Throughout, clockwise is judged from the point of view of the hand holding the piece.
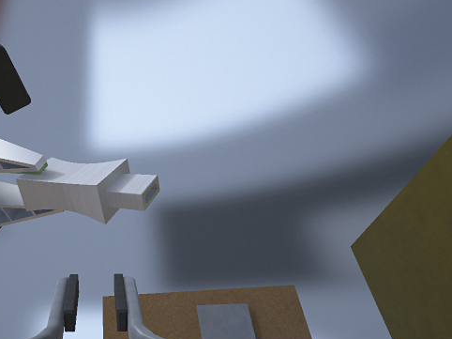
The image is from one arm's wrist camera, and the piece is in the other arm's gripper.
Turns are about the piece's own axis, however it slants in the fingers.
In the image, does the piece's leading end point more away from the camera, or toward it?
toward

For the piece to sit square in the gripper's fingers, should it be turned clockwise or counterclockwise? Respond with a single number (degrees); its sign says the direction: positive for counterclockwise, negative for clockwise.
-17
